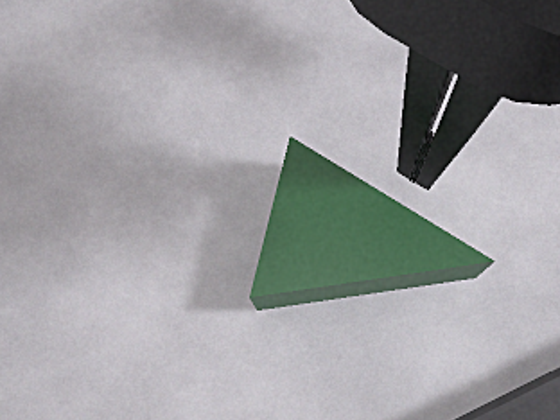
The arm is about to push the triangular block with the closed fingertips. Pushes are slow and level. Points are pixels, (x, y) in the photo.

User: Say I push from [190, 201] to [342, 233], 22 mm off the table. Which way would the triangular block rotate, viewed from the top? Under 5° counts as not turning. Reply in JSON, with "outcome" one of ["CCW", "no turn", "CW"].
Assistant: {"outcome": "no turn"}
